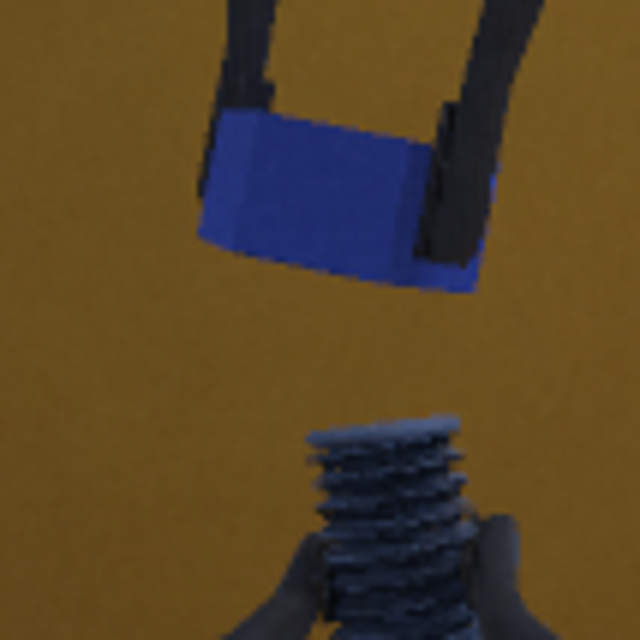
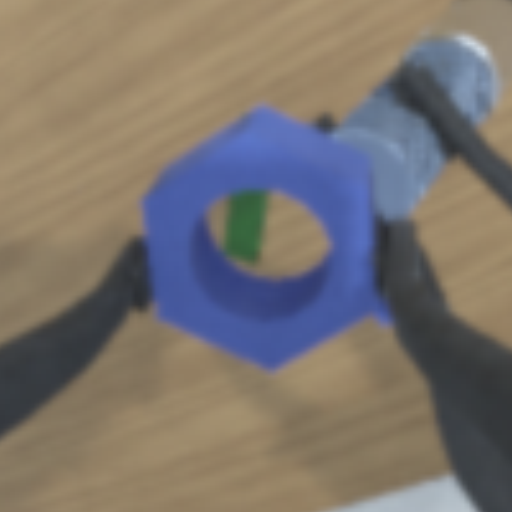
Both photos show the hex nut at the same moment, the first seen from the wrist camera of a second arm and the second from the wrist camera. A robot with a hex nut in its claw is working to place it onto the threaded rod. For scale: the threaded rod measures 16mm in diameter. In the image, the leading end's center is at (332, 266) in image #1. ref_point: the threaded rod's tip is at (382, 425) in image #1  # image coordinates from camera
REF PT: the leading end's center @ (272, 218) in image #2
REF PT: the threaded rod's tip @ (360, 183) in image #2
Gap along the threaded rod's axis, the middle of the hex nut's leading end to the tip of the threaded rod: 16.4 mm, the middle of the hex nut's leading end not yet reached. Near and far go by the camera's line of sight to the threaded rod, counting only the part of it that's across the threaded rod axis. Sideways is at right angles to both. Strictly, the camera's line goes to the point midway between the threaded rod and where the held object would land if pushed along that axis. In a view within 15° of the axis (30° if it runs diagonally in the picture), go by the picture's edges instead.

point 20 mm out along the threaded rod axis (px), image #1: (358, 223)
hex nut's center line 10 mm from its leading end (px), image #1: (351, 170)
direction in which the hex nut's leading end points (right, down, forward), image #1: [-0.19, 0.98, -0.09]
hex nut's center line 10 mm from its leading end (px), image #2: (263, 245)
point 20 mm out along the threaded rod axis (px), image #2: (304, 247)
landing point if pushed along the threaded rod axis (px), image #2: (321, 169)
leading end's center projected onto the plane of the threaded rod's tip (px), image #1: (351, 426)

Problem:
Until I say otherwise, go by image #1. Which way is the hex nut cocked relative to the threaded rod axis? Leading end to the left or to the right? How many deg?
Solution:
17 deg left

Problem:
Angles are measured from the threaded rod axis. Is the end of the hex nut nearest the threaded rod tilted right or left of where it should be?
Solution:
left

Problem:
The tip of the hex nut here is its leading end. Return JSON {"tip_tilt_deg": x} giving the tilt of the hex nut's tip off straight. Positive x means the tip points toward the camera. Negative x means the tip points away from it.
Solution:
{"tip_tilt_deg": -8}

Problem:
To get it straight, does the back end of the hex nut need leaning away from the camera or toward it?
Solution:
Away from the camera

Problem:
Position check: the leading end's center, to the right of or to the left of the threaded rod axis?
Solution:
left

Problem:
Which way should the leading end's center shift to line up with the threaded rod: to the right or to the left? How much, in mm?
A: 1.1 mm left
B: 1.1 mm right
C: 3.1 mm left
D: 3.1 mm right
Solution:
D

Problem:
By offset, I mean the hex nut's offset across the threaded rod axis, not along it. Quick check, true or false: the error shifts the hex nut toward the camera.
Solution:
False

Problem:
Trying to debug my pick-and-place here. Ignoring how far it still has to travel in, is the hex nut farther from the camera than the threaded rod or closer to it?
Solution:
Farther

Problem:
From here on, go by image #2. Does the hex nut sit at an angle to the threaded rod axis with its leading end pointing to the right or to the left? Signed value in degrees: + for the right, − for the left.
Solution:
-9
